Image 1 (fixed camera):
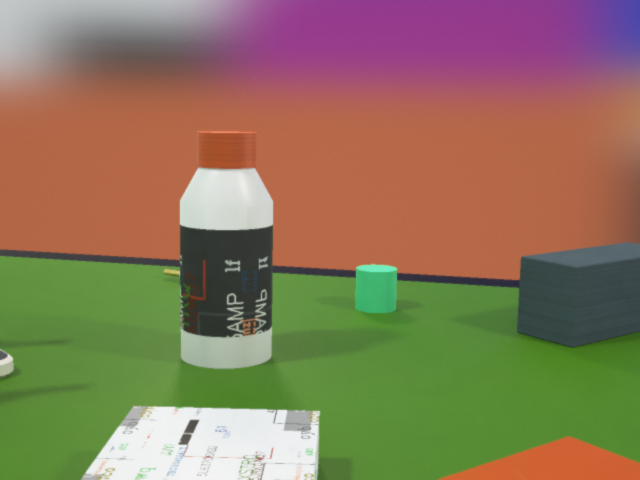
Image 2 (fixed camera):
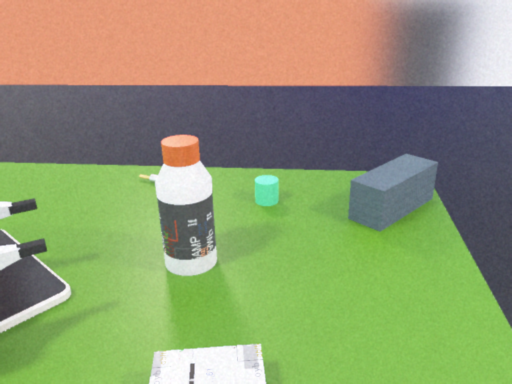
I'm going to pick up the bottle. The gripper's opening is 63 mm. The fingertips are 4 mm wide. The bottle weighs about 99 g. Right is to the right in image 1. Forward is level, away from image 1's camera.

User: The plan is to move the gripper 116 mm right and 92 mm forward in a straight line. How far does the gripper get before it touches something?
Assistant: About 90 mm
